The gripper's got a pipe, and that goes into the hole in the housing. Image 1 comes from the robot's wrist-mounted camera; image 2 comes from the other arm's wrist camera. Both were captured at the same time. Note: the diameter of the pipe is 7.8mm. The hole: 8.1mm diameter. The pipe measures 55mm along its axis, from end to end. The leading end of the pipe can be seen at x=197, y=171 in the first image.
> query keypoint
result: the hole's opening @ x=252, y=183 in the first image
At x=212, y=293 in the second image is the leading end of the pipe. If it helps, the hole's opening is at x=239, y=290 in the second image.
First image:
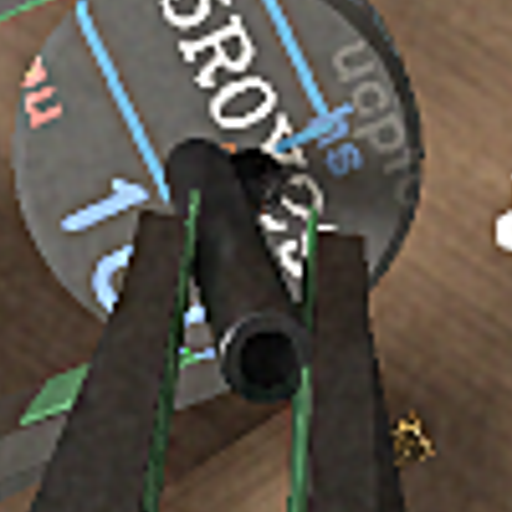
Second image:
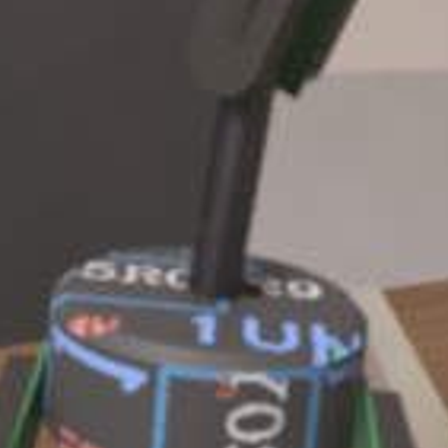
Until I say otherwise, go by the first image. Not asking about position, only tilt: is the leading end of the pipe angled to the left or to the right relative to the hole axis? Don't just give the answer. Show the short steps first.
Leading end at x=197, y=171
50 mm back along its center line: x=259, y=335
If it were straight, that would be at x=160, y=326
The difference has a component of 98.9 px to the right
At about 11.96 px/mm, that's 98.9 / 11.96 = 8.3 mm
Its back end leans asin(8.3 / 50) = 10° that way, so its leading end points to the left
=> left
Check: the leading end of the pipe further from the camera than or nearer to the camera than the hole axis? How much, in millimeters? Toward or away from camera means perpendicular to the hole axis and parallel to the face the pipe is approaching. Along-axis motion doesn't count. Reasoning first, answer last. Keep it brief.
The first image: leading end at x=197, y=171, hole at x=252, y=183
The second image: leading end at x=212, y=293, hole at x=239, y=290
Let g be the gap along the axis, d the offset away from the first image's camera, and s the offset to the right in the first image
s ≈ -6.4 mm
In the first image it looks -0.6 mm out along the axis: 0.26 g + 0.96 d + 0.06 s = -0.6
In the second image it looks -1.0 mm out along the axis: 0.94 g - 0.18 d + 0.28 s = -1.0
Solving: g = 0.8 mm, d = -0.4 mm
=> 0.4 mm nearer
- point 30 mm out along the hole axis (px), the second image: x=257, y=95
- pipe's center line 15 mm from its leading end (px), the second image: x=230, y=194
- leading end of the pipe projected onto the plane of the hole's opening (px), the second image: x=212, y=299
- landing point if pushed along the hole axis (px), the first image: x=197, y=169
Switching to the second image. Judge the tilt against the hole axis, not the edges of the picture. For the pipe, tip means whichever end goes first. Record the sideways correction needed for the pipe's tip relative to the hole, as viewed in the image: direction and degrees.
Right, 5°
